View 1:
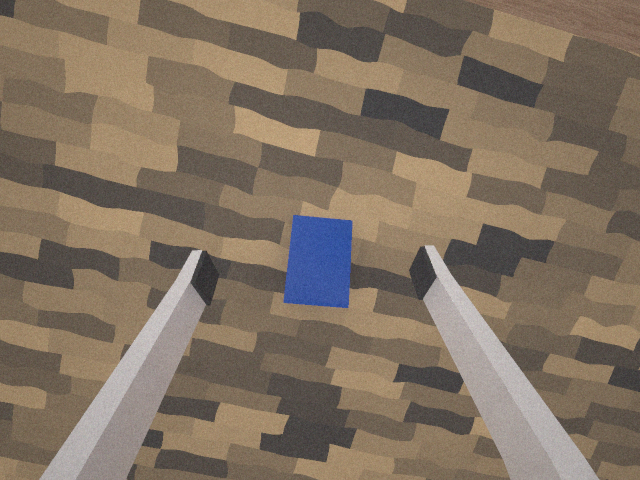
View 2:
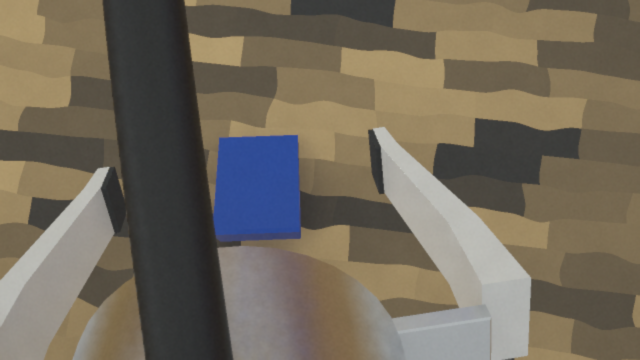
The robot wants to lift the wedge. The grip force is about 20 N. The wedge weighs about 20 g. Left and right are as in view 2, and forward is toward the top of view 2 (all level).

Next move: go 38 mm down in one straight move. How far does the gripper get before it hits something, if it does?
About 20 mm
